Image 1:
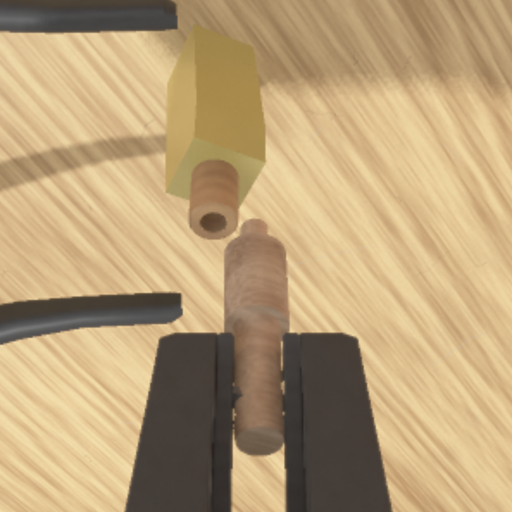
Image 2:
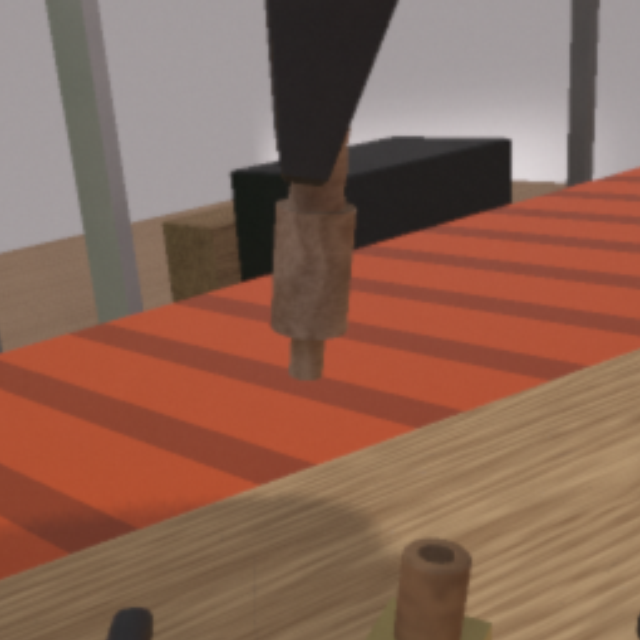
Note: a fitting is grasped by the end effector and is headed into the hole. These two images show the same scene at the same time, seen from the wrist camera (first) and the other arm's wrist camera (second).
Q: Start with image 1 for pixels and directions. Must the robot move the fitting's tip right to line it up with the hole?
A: No
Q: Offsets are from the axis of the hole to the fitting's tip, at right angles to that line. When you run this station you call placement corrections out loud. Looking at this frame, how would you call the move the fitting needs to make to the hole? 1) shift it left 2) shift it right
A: 1
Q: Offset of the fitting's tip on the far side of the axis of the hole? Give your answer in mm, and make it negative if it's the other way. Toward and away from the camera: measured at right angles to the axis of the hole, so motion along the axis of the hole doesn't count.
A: -16.4
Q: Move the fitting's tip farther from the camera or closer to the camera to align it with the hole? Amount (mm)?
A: Farther, 16.4 mm
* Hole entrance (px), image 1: (213,223)
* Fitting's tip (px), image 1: (254,228)
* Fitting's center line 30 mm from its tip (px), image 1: (258,398)
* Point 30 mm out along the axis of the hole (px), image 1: (208,363)
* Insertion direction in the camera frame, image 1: [-0.01, -0.64, 0.77]
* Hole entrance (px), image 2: (437,553)
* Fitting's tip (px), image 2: (305,375)
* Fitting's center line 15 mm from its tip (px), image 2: (313,242)
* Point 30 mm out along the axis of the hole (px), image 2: (469,304)
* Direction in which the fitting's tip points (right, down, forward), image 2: [-0.04, 0.88, 0.48]
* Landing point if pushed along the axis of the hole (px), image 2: (297,523)
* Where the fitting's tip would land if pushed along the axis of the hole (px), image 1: (253,144)
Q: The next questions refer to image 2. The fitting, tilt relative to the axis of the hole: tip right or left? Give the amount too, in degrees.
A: Left, 0.4°
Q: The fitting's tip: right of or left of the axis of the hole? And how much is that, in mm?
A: Left, 17.0 mm
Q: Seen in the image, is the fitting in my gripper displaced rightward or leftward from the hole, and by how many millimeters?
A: Leftward, 17.0 mm
